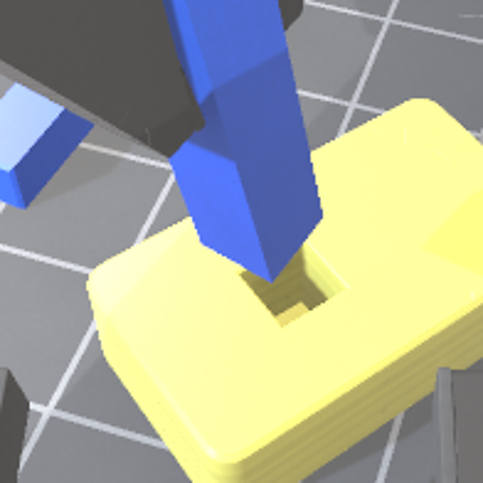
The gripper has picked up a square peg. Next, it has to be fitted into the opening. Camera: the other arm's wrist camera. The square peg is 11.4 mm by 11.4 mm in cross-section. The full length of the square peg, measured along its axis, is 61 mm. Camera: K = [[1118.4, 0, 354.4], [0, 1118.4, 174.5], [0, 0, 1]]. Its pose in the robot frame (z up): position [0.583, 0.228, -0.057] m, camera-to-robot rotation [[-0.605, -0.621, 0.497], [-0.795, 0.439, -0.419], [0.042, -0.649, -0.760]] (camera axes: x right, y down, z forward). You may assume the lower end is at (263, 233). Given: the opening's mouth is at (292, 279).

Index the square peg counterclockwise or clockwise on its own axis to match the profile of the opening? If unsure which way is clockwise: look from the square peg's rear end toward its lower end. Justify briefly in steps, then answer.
Across its lower end, its midline runs from (240, 262) to (286, 206)
Matched to the opening, that would run from (231, 255) to (294, 212)
So it's rolled about 19° counterclockwise
So: clockwise
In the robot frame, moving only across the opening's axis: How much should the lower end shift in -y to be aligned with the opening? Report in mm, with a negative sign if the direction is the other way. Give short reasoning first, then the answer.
Move right ≈ 4.0 mm, along [-0.56, -0.83, 0.00]
Move away from the camera ≈ 9.5 mm, along [0.83, -0.56, 0.00]
y: 4.0 × -0.83 + 9.5 × -0.56 = -8.6 mm
So: 8.6
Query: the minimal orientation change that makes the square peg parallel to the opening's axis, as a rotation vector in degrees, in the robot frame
[9, -2, 0]
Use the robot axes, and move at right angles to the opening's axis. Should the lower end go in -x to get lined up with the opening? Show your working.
Move right ≈ 4.0 mm, along [-0.56, -0.83, 0.00]
Move away from the camera ≈ 9.5 mm, along [0.83, -0.56, 0.00]
x: 4.0 × -0.56 + 9.5 × 0.83 = 5.6 mm
So: no
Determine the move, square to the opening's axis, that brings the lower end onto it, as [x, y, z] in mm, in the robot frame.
[5.7, -8.6, 0.0]
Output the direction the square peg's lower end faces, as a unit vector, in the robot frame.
[-0.03, -0.15, -0.99]
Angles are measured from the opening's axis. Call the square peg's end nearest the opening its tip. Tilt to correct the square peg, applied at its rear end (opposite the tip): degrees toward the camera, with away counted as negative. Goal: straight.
-4°
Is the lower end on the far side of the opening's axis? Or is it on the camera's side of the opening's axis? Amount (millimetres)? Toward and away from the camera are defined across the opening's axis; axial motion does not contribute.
9.5 mm to the camera's side
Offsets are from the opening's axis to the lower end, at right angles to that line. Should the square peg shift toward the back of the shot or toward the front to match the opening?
Toward the back
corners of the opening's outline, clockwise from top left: (238, 272), (302, 236), (347, 287), (283, 325)
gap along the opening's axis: 23.9 mm
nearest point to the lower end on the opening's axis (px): (292, 176)
